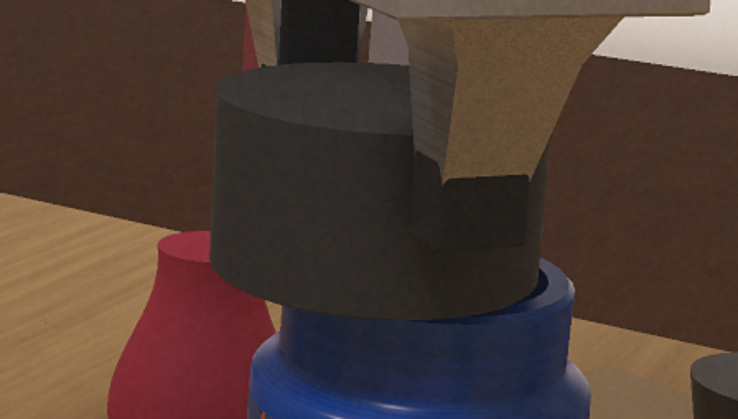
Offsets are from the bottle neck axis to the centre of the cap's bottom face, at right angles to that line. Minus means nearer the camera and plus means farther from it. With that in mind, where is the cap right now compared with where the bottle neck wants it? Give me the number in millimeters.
-4 mm

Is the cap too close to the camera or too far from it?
Too close

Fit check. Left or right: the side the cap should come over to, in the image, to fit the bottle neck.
Right
